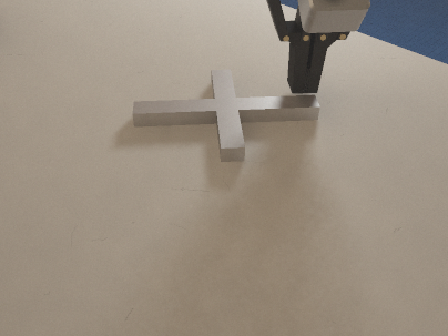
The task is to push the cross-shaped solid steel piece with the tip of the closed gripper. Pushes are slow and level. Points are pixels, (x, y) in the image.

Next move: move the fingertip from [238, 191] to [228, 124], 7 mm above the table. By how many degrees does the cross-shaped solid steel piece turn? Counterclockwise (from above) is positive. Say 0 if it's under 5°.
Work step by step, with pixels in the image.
In the image, it goes mostly up.
The center of mass is at [226, 110].
The push's line passes through the center of mass.
Pushing up, through the center of mass, slides it with almost no turn.
Answer: 0
